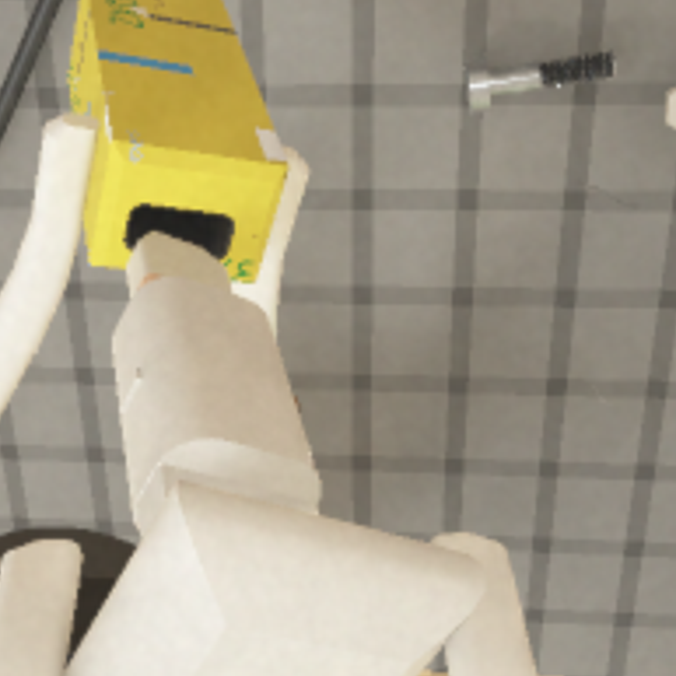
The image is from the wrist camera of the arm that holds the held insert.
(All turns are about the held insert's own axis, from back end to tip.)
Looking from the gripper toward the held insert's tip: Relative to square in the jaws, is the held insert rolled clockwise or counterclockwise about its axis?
Clockwise
